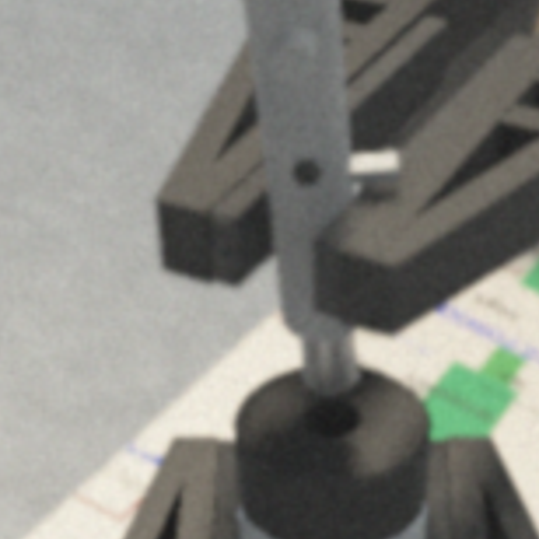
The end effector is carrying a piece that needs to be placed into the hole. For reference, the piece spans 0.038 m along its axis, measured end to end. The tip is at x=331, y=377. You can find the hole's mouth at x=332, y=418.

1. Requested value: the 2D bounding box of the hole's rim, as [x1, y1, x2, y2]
[302, 400, 362, 437]

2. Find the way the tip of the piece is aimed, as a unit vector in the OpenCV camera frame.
[0.08, 0.66, 0.75]

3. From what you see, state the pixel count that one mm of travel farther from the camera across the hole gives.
8.1

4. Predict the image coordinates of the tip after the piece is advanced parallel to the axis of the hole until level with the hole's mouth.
x=331, y=431

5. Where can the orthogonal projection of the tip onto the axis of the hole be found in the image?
x=332, y=365

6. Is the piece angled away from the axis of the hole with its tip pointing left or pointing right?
Right

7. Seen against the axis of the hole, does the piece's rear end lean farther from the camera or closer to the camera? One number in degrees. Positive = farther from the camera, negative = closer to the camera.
-5

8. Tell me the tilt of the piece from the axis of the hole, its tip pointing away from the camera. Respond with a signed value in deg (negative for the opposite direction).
5

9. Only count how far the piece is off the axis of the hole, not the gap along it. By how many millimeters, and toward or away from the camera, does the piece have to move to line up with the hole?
2 mm away from the camera.

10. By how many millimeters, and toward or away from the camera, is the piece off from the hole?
2 mm toward the camera.
